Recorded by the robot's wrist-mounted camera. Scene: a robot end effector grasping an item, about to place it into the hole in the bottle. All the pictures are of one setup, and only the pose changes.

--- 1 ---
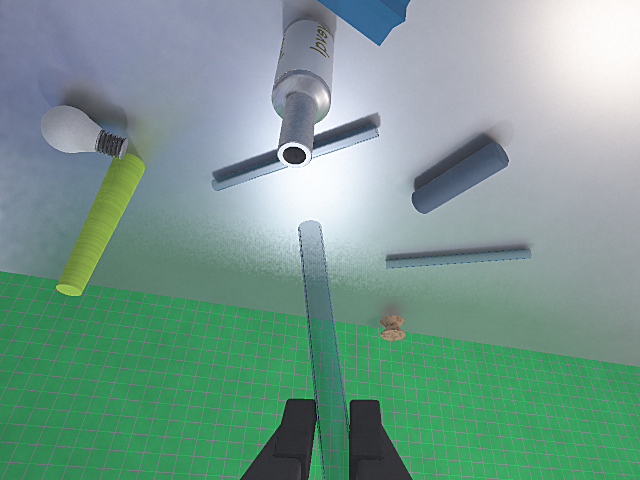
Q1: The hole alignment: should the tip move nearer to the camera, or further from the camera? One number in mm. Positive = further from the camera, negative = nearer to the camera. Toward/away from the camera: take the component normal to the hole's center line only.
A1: -6
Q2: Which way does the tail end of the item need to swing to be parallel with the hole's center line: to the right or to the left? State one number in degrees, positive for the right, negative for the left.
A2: -9
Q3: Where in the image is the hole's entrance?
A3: (294, 155)

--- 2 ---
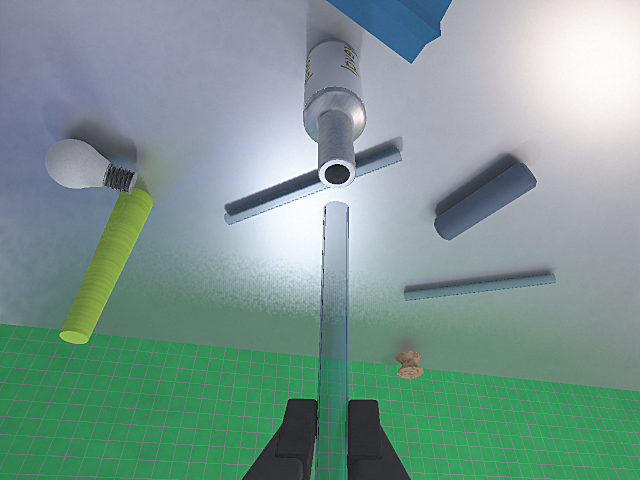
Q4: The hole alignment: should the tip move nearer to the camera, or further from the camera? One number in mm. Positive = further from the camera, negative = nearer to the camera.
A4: -2
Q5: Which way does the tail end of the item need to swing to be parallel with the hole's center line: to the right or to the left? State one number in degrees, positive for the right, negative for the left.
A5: +3
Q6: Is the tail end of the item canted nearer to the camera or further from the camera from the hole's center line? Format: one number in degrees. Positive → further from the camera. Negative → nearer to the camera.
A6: +16
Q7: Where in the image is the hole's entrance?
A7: (337, 174)

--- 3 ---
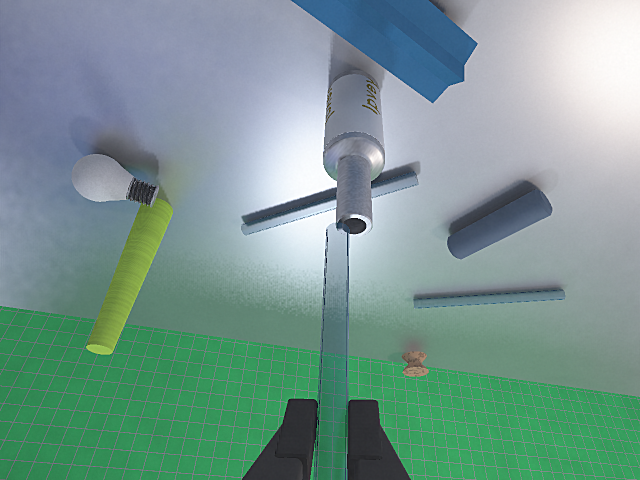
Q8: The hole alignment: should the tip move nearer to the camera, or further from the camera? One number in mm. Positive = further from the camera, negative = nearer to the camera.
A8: 0
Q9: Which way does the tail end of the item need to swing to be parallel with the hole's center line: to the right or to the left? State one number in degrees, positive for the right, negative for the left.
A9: 0
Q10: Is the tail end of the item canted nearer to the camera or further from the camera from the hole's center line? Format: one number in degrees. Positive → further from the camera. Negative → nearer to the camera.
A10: 0
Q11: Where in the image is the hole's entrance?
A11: (354, 226)

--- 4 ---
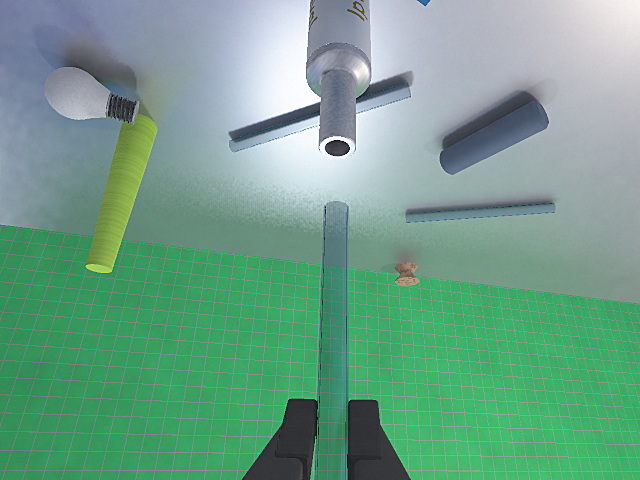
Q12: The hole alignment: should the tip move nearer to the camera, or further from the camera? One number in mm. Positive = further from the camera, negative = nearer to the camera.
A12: 0
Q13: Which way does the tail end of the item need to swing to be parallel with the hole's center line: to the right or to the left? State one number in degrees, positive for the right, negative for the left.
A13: 0
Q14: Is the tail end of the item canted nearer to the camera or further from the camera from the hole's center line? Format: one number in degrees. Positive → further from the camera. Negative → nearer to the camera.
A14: 0
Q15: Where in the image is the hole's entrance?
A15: (337, 148)

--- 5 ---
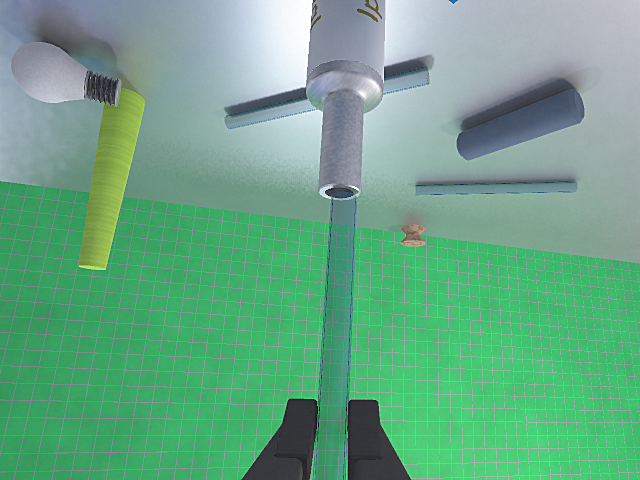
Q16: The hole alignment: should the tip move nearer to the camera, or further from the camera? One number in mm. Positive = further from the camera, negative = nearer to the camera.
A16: 0
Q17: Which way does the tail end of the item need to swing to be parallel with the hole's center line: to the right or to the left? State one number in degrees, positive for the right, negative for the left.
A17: 0
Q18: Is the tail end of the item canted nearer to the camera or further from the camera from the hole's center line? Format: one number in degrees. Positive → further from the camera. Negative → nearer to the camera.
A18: -5
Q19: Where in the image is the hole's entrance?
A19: (339, 193)

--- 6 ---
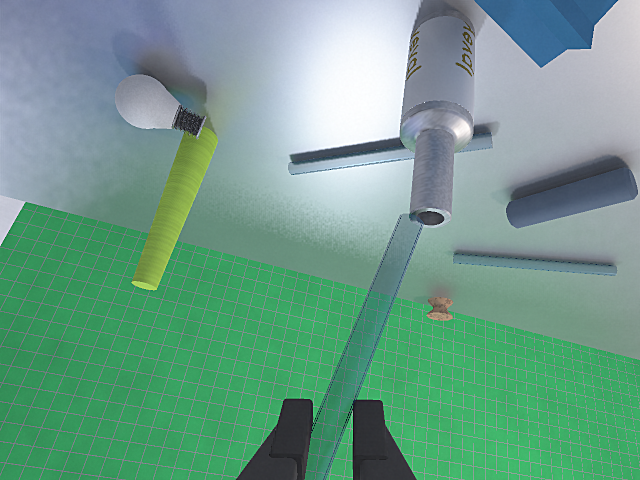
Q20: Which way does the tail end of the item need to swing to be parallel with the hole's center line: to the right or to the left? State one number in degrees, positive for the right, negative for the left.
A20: +14
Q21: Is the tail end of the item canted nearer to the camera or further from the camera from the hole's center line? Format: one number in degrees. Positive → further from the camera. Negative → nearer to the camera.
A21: -2
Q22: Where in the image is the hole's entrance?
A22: (429, 218)
